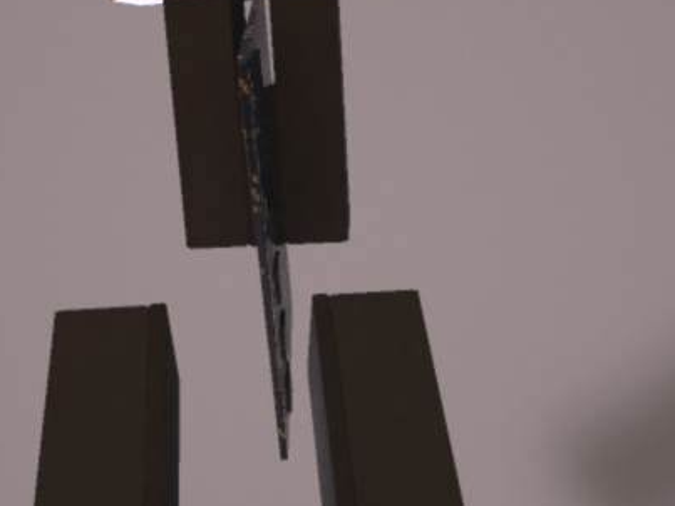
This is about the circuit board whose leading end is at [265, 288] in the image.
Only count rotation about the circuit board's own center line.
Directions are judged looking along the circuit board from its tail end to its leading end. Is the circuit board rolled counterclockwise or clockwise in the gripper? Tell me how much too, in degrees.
counterclockwise, 1°
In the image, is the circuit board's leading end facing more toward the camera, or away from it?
toward
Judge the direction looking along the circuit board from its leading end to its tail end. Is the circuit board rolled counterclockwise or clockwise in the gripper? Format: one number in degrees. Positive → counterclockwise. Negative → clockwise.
-1
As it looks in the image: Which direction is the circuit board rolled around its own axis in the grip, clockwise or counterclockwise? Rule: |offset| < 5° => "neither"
neither
